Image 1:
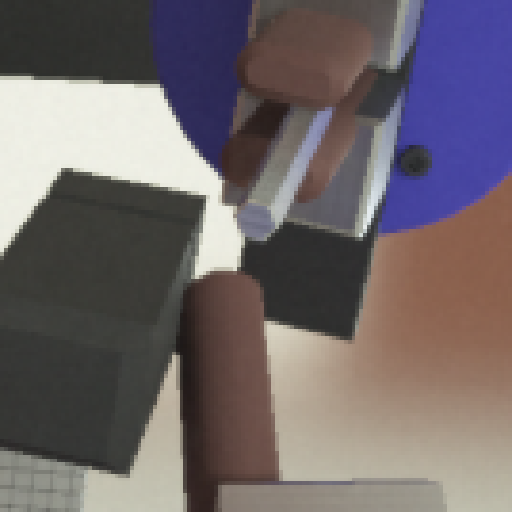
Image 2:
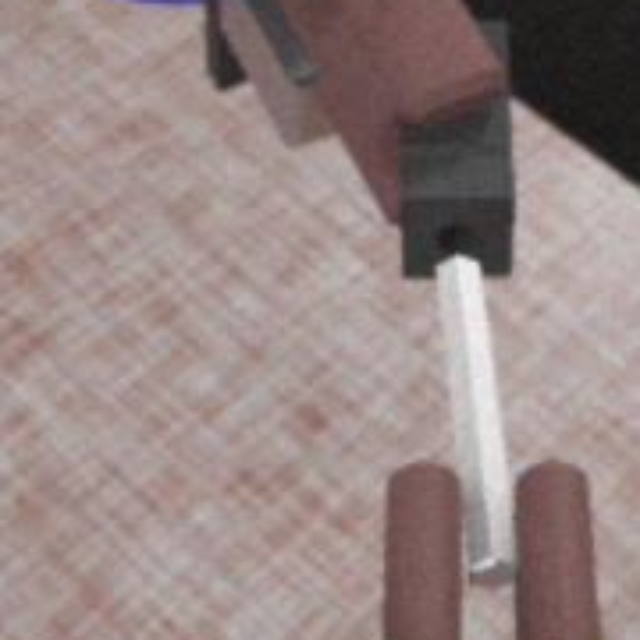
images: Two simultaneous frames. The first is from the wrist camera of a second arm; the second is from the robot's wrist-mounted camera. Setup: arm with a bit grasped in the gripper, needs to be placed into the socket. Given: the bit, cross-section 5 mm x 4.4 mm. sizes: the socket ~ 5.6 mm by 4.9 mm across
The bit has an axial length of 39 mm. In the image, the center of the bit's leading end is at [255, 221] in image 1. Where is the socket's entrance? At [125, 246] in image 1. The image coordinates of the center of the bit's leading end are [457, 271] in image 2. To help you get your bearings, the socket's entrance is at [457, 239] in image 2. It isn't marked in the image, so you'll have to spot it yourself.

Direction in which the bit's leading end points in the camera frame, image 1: [-0.34, 0.37, -0.87]
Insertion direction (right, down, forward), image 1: [-0.25, 0.32, -0.91]
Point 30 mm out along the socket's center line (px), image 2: [460, 450]
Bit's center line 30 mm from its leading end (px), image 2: [485, 498]
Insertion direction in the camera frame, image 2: [0.02, -0.81, 0.59]
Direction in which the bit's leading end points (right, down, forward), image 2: [-0.05, -0.76, 0.65]
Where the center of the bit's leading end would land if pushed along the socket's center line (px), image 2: [455, 171]
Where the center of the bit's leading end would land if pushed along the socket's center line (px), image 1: [240, 272]

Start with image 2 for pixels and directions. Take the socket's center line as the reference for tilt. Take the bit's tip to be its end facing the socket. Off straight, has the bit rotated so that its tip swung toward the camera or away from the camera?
Away from the camera

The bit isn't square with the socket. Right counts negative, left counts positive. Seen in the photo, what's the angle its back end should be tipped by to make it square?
4°

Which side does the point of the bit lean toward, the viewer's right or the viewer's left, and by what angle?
The viewer's left, 4°

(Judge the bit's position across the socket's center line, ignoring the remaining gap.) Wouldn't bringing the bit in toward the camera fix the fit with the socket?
No
